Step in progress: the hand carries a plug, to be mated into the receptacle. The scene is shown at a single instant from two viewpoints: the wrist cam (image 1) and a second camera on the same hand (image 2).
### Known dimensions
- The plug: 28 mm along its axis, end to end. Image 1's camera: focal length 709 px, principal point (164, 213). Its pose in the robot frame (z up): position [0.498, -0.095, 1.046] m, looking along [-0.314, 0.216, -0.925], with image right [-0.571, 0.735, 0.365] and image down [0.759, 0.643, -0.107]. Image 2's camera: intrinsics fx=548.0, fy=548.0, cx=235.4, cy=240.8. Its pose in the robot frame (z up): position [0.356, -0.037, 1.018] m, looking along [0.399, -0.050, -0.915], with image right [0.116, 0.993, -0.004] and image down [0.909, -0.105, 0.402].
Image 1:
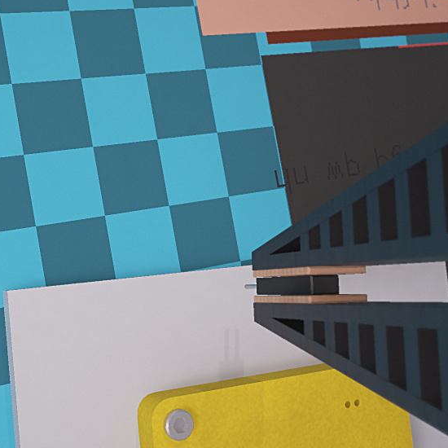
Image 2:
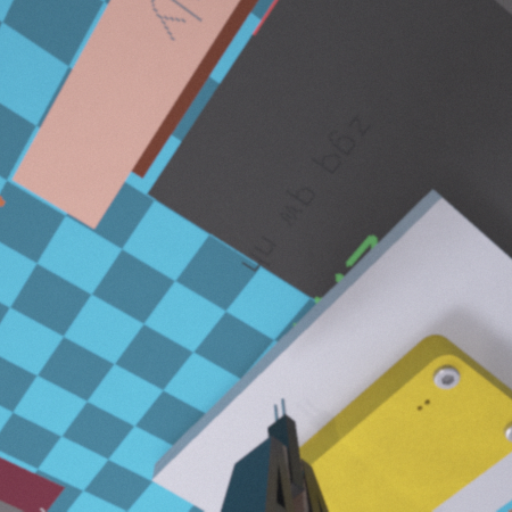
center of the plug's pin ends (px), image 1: (251, 286)
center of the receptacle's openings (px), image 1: (352, 403)
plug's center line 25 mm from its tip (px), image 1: (315, 284)
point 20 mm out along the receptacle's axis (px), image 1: (413, 417)
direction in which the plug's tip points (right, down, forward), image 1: [-0.37, 0.11, 0.92]
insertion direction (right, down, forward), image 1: [-0.37, 0.11, 0.92]
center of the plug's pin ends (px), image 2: (279, 402)
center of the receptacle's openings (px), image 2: (424, 405)
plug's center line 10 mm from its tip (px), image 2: (282, 431)
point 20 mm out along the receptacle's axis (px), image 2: (452, 466)
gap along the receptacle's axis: 0 mm
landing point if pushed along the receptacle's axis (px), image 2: (279, 402)
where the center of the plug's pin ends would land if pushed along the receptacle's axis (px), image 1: (251, 286)
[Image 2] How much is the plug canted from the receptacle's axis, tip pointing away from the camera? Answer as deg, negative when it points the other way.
0.0
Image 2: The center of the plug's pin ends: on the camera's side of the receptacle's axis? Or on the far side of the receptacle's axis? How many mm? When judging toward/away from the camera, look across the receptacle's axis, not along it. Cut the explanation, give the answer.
camera's side, 12 mm
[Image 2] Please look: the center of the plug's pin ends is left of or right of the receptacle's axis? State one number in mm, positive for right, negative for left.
-35
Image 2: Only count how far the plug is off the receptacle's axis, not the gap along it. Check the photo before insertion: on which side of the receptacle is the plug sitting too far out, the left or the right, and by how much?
The left, 35 mm
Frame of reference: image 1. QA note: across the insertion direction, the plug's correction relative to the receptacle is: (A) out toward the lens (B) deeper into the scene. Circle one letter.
B
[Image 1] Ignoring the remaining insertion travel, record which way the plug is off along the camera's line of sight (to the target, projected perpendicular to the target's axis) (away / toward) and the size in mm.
Toward, 29 mm
